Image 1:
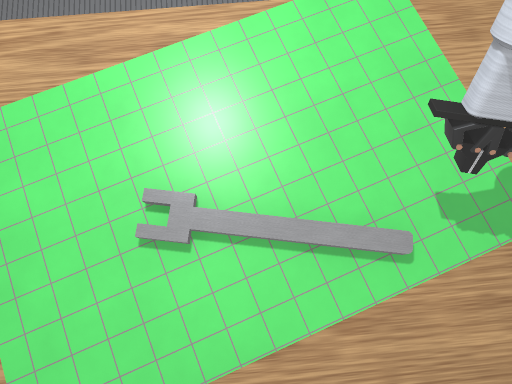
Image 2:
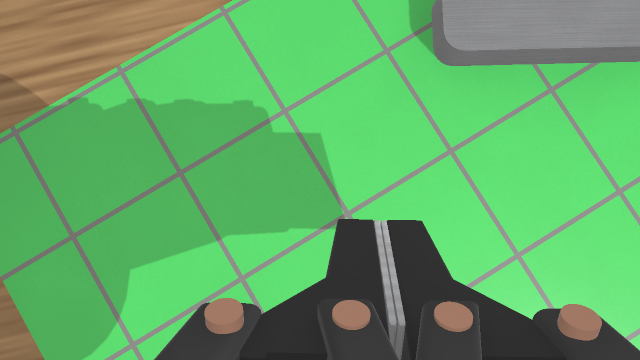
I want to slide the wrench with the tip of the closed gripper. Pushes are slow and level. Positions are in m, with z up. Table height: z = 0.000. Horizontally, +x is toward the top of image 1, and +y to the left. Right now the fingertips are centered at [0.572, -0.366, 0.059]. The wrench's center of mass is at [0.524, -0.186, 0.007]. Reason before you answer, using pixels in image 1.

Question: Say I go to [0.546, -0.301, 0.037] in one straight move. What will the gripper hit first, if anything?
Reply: Path of the gripper's tip: [464, 165] to [385, 198]
Height above the table: 0.059 m to 0.037 m
Nothing is in the way.
Answer: Nothing
